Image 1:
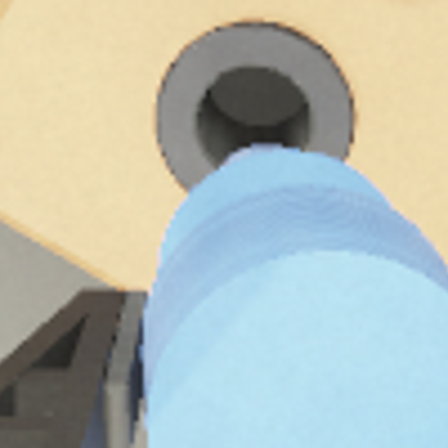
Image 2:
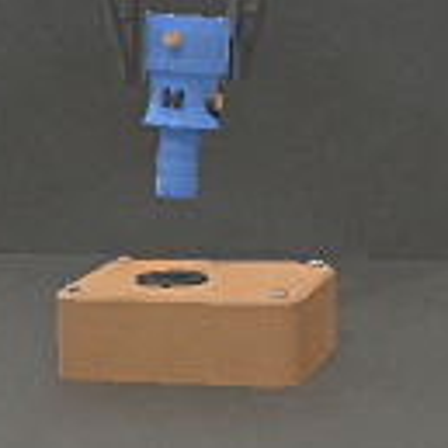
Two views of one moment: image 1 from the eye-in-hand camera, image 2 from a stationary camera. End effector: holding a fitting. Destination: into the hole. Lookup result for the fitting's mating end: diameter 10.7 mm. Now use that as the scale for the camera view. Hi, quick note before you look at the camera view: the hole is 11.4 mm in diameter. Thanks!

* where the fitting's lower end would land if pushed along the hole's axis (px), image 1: (269, 132)
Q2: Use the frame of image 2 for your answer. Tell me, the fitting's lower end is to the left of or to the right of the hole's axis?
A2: right
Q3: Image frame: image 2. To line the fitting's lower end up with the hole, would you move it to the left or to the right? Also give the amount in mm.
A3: left, 1.7 mm
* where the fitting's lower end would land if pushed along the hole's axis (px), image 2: (177, 275)
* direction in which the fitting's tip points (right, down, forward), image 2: [-0.07, 0.99, 0.08]
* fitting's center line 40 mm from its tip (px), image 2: (185, 48)
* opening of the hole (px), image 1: (254, 123)
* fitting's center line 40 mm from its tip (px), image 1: (311, 369)
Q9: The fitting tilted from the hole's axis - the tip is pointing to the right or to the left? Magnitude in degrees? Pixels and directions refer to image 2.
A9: left, 6 deg
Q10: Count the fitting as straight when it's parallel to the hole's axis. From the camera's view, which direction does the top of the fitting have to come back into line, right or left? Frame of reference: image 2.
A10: Left
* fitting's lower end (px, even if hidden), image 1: (264, 201)
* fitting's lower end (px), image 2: (175, 195)
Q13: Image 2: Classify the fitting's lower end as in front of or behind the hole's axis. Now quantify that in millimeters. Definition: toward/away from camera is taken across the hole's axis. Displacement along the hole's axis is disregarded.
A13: in front, 0.5 mm
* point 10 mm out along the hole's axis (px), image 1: (251, 151)
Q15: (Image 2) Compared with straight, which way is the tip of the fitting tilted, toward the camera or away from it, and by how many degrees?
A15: Toward the camera, 2°
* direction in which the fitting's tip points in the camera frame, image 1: [-0.10, -0.35, 0.93]
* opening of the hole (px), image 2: (171, 275)
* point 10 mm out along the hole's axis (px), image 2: (170, 239)
